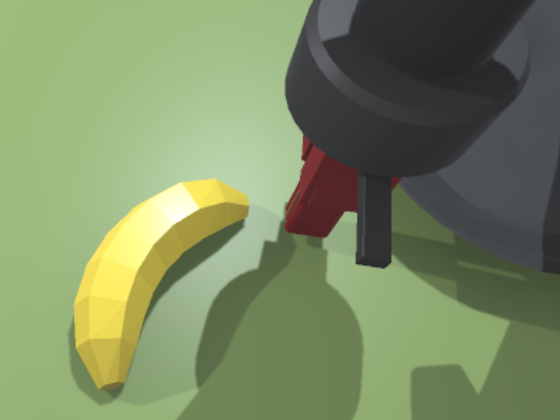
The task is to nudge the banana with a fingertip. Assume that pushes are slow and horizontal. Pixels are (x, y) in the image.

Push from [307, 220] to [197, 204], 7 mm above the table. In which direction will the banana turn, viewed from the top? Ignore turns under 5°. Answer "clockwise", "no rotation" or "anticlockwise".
anticlockwise
